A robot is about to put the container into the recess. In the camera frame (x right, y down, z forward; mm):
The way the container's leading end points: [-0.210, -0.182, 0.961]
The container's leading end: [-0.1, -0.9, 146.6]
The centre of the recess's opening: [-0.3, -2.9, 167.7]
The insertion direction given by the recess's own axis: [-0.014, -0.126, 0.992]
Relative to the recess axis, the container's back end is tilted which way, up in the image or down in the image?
down
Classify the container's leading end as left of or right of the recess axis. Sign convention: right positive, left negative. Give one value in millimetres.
0.0
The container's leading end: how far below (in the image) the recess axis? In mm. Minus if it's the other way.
-0.7
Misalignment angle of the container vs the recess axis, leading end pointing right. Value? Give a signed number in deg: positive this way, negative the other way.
-11
